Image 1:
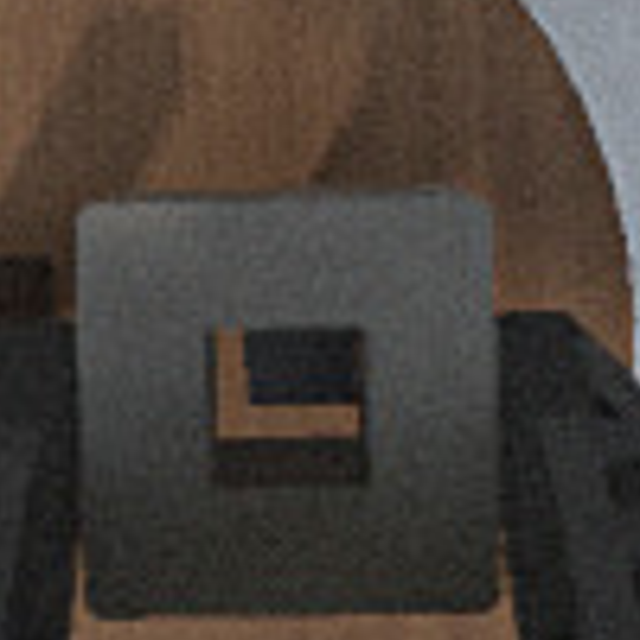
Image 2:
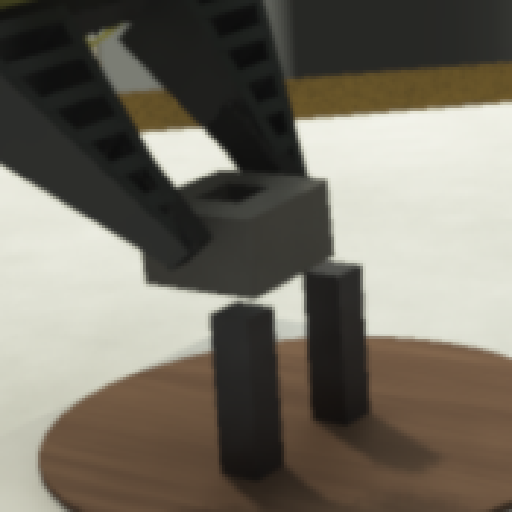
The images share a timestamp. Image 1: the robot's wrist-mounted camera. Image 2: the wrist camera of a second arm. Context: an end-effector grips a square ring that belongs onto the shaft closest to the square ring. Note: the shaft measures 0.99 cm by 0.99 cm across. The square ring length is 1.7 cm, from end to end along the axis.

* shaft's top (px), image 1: [300, 349]
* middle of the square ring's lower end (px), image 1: [286, 366]
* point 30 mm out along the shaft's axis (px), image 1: [280, 421]
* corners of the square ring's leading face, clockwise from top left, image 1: [103, 192], [461, 184], [471, 543], [110, 549]
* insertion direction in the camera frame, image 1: [0.08, 0.03, 1.00]
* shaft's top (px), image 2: [241, 310]
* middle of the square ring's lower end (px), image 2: [240, 269]
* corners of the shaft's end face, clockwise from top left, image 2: [208, 314], [236, 301], [274, 306], [246, 319]
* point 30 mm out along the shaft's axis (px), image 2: [231, 172]
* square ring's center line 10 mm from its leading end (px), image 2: [236, 224]
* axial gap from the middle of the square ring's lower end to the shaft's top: 8.8 mm
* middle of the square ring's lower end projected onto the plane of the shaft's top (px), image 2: [243, 309]
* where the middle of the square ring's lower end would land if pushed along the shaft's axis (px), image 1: [291, 349]

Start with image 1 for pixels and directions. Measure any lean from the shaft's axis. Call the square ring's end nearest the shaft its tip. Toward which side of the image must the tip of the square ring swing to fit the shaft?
Right

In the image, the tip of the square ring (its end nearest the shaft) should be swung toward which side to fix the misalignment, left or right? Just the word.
right

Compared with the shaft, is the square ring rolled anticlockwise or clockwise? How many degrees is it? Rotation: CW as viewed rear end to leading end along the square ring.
0°

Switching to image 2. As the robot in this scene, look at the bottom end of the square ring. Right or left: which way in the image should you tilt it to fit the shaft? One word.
left

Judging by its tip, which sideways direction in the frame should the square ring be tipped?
Left
